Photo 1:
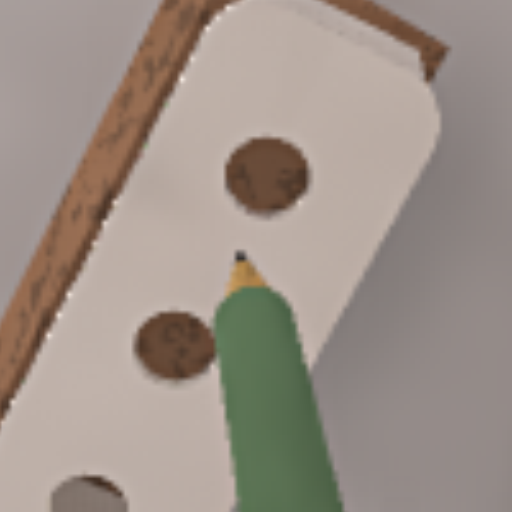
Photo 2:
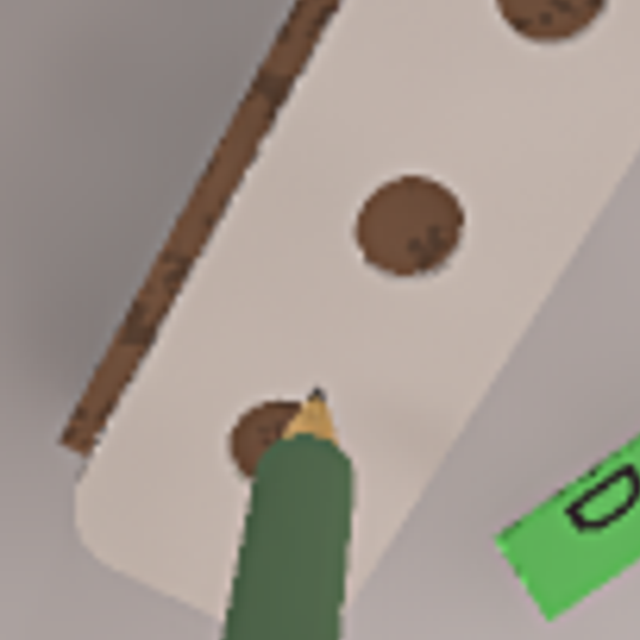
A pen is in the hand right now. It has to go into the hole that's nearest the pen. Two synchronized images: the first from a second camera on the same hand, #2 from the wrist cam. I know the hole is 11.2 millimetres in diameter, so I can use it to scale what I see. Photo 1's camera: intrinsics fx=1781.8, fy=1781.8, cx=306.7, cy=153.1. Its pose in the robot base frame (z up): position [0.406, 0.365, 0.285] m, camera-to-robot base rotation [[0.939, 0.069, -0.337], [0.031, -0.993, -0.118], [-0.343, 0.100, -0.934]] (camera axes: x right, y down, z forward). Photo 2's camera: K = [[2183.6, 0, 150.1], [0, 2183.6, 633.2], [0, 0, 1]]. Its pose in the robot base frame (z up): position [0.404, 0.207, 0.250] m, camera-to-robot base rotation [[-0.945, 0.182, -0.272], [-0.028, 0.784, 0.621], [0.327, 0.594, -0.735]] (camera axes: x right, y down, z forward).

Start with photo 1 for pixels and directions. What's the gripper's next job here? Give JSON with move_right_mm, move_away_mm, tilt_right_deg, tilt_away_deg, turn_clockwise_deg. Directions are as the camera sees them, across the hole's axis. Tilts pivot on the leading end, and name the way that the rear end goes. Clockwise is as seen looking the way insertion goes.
{"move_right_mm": 2.6, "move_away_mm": -8.9, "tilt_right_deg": -6, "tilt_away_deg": 0, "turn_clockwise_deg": 0}
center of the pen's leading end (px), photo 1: (240, 255)
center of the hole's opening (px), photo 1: (267, 178)
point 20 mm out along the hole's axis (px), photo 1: (263, 229)
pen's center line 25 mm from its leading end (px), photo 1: (255, 331)
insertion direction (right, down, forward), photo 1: [0.00, -0.29, 0.96]
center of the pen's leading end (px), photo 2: (318, 391)
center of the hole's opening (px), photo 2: (280, 448)
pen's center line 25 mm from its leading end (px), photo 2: (303, 491)
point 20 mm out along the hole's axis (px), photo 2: (287, 529)
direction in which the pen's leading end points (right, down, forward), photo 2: [0.12, -0.46, 0.88]
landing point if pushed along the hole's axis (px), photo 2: (315, 372)
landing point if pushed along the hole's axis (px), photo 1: (241, 241)
